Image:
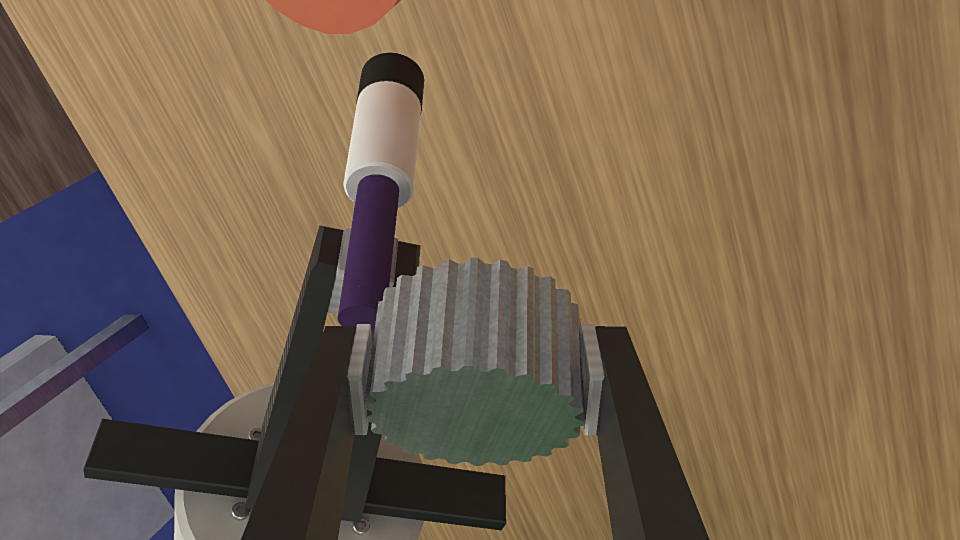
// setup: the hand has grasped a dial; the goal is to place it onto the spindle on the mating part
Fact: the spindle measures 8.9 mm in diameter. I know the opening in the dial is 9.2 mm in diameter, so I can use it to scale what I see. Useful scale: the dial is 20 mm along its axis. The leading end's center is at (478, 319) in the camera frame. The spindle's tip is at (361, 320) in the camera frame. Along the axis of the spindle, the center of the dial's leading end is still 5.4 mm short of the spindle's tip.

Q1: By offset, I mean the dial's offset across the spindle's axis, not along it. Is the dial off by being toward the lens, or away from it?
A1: Toward the lens, 10.3 mm.
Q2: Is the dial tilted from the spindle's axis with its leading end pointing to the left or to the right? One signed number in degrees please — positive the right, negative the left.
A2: 1
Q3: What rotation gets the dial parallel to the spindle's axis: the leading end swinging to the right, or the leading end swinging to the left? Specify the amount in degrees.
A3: left, 1°
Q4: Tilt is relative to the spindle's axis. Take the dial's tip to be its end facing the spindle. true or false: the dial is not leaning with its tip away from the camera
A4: true
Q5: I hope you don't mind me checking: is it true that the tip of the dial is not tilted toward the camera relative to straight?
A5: No
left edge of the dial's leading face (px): (385, 311)
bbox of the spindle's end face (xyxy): [337, 305, 385, 333]
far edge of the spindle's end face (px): (361, 333)
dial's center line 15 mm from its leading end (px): (475, 396)
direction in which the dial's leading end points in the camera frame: [0.04, -0.80, 0.60]
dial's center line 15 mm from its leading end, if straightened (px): (477, 394)
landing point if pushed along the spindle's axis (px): (479, 294)
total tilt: 3°
